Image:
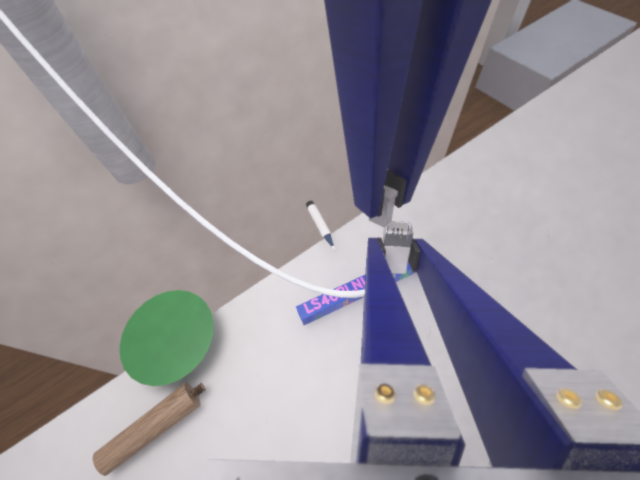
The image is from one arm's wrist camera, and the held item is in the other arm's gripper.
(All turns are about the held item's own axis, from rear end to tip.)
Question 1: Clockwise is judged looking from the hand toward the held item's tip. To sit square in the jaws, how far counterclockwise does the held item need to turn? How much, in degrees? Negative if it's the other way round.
-19

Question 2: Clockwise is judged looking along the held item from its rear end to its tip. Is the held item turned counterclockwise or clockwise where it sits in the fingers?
counterclockwise

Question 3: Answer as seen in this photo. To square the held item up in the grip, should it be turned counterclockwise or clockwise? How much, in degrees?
19 deg clockwise
